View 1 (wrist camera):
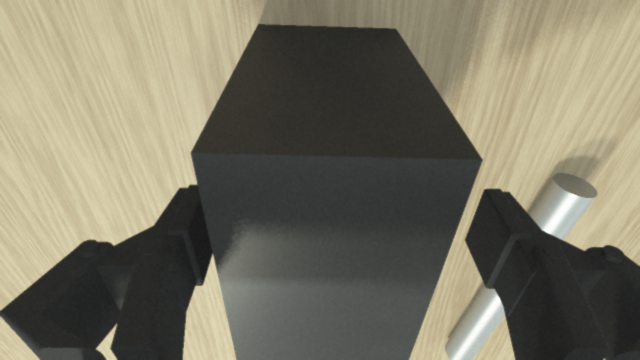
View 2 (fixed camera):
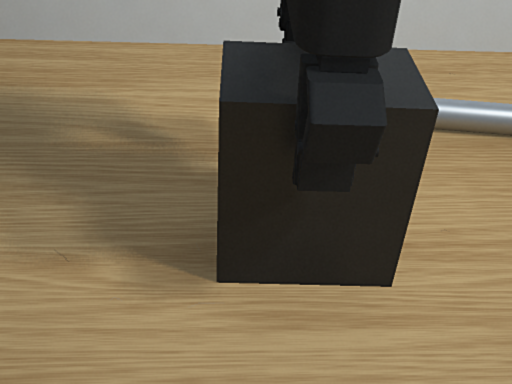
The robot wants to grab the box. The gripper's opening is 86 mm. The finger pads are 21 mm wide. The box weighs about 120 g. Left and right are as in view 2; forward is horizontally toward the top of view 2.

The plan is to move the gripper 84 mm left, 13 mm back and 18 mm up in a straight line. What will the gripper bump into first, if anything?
Nothing
